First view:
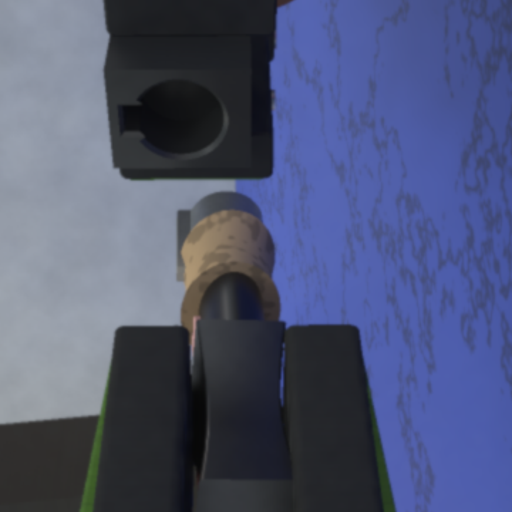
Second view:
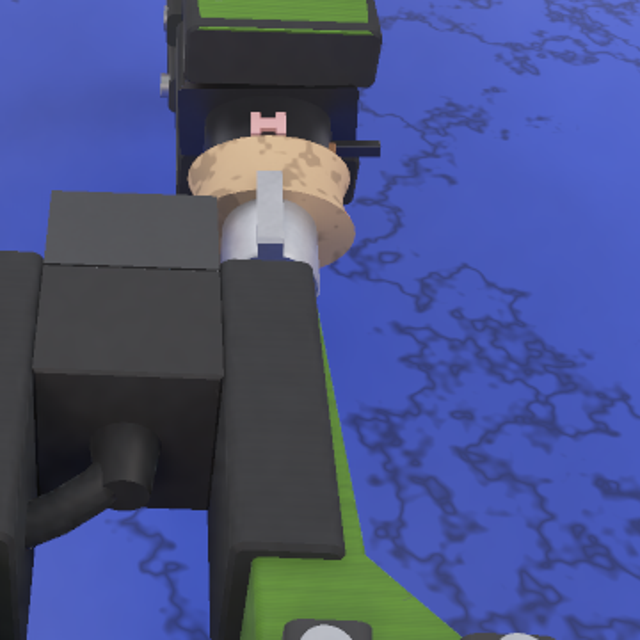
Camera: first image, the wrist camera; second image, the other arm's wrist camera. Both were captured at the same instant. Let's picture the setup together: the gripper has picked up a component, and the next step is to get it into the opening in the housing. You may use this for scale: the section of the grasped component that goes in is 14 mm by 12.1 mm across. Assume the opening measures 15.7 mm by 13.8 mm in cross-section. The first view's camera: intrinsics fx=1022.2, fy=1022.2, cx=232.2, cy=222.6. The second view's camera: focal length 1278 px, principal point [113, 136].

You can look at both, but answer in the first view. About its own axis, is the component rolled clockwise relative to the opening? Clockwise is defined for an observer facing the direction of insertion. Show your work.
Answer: Across its tip, its midline runs from [184, 216] to [265, 218]
Matched to the opening, that would run from [184, 219] to [265, 216]
So it's rolled about 5° clockwise
Answer: yes
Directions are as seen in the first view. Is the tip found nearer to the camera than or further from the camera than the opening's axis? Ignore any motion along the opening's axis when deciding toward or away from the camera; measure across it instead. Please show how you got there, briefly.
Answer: The first view: tip at [225, 217], opening at [179, 120]
The second view: tip at [270, 290], opening at [131, 263]
Let g be the gap along the axis, d the offset away from the first view's camera, and s the offset to the right in the first view
s ≈ 7.8 mm
In the first view it looks 15.2 mm out along the axis: 0.56 g + 0.83 d - 0.04 s = 15.2
In the second view it looks -2.6 mm out along the axis: 0.71 g + 0.04 d - 0.7 s = -2.6
Solving: g = 3.1 mm, d = 16.6 mm
Answer: further
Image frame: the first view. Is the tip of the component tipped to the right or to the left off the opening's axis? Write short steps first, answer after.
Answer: Tip at [225, 217]
50 mm back along its center line: [239, 480]
If it were straight, that would be at [223, 469]
The difference has a component of 16.7 px to the right
At about 7.89 px/mm, that's 16.7 / 7.89 = 2.1 mm
Its tail end leans asin(2.1 / 50) = 2° that way, so its tip points to the left
Answer: left
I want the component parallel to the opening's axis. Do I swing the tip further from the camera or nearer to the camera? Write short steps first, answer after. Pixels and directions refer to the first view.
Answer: Tip at [225, 217]
50 mm back along its center line: [239, 480]
If it were straight, that would be at [223, 469]
The difference has a component of 11.5 px further from the camera
At about 4.85 px/mm, that's 11.5 / 4.85 = 2.4 mm
Its tail end leans asin(2.4 / 50) = 3° that way, so its tip points nearer to the camera
Answer: further
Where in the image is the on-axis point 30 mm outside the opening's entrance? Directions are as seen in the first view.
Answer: [170, 247]
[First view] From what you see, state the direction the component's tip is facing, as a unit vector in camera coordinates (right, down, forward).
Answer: [-0.04, -0.67, 0.74]
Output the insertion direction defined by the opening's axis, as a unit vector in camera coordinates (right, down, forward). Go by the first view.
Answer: [0.00, -0.64, 0.77]
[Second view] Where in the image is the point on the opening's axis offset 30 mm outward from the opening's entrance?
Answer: [137, 103]
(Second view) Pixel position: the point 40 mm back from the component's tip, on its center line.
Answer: [266, 97]
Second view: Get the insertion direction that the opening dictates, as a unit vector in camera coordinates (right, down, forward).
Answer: [-0.04, 0.64, -0.77]
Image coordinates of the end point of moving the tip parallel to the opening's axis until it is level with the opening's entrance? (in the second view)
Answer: [271, 309]
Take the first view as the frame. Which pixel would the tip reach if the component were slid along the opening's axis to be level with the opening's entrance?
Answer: [225, 205]
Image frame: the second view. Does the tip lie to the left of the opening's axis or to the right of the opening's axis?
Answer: right
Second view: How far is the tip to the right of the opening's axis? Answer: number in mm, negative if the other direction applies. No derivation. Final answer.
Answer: 16.4
